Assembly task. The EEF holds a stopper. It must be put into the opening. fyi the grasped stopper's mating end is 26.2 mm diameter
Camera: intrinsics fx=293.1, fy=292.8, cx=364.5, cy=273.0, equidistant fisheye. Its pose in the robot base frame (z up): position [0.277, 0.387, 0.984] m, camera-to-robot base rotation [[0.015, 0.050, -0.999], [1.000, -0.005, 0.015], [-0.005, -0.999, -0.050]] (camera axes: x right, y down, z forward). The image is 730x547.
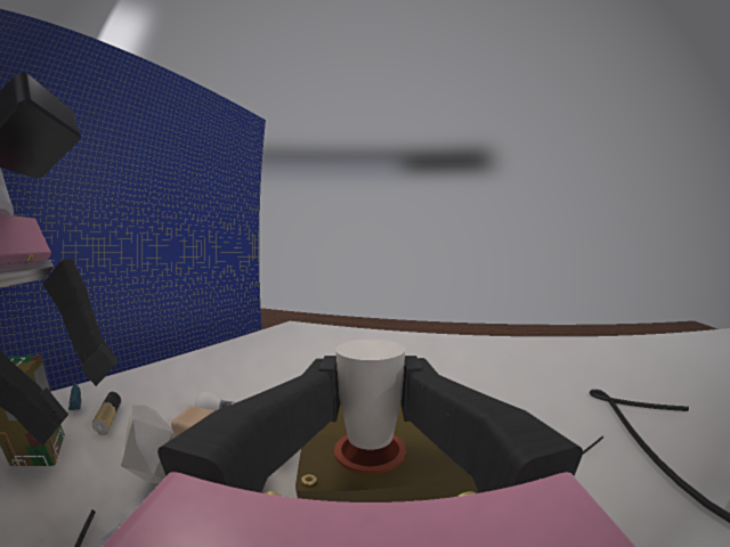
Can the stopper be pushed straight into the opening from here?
Yes. It's lined up and straight, so slide it straight in.

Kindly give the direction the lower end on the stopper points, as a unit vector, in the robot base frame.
[0.00, 0.00, -1.00]

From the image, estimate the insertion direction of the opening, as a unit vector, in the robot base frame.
[0.00, 0.00, -1.00]
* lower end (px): [370, 436]
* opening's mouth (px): [370, 448]
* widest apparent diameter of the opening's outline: 58 px
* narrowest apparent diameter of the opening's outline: 33 px
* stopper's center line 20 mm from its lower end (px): [370, 398]
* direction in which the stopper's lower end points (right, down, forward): [0.00, 1.00, 0.05]
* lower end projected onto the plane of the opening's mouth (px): [370, 448]
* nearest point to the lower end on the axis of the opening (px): [370, 436]
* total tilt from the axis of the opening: 0.0°
